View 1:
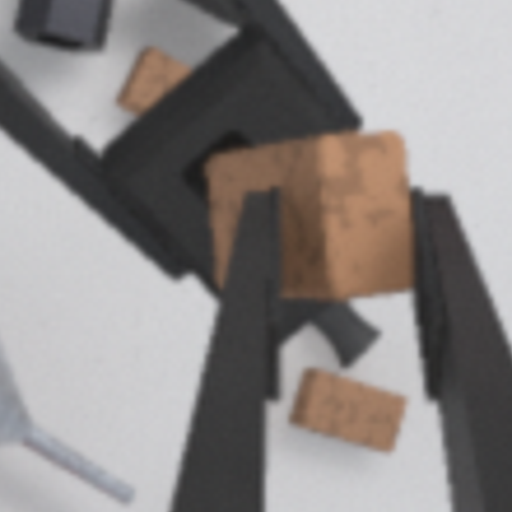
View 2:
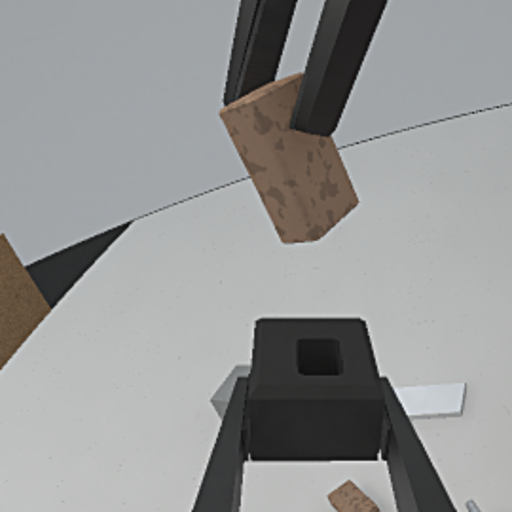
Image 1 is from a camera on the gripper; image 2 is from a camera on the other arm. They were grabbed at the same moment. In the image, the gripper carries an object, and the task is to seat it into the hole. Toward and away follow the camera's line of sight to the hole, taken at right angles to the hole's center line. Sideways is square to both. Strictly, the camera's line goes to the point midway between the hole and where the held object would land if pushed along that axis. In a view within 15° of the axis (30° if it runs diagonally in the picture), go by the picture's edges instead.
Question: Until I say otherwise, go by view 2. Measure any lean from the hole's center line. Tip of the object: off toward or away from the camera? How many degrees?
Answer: Away, 3°
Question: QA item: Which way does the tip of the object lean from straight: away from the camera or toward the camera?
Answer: The tip leans 3° away from the camera.
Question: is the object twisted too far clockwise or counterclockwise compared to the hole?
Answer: clockwise
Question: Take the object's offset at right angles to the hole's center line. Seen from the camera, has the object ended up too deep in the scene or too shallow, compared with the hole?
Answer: Too shallow
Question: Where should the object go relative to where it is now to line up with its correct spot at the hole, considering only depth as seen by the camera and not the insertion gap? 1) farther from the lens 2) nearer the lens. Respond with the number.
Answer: 1
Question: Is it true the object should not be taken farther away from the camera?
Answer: No
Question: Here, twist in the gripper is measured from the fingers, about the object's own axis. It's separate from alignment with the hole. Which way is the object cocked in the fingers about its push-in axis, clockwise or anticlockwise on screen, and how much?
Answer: anticlockwise, 6°
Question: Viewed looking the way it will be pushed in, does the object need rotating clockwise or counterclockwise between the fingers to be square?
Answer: clockwise
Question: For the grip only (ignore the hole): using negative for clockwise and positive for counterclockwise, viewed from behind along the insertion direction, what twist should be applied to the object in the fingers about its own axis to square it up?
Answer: -6°
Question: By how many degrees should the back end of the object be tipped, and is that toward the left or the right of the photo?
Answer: 24°, toward the right.
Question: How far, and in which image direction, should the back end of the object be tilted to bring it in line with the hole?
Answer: 24° to the right
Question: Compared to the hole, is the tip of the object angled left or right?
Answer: Right.
